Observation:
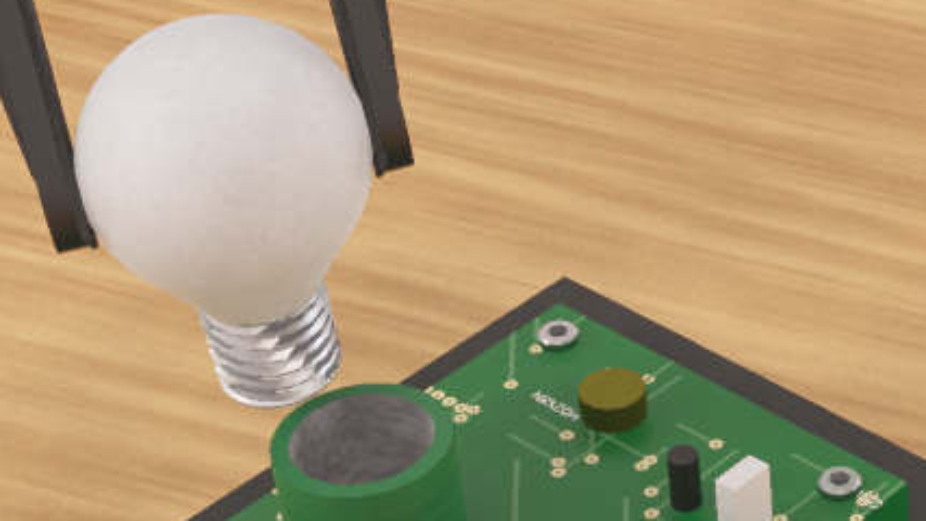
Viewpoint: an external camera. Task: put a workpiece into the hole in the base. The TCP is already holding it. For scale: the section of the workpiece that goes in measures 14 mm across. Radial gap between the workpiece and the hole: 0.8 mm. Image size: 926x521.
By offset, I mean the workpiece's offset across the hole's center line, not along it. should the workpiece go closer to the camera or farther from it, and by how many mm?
closer to the camera, 14 mm
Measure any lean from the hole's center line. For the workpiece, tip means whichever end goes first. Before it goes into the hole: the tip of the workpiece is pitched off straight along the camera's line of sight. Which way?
Away from the lens
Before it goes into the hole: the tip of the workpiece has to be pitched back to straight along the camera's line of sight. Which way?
Toward the lens
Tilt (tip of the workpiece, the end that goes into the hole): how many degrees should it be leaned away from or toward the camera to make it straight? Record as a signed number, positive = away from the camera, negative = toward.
-8°
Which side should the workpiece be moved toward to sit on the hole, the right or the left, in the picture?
right
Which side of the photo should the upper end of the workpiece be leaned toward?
The right.
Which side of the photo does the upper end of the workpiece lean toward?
The left.
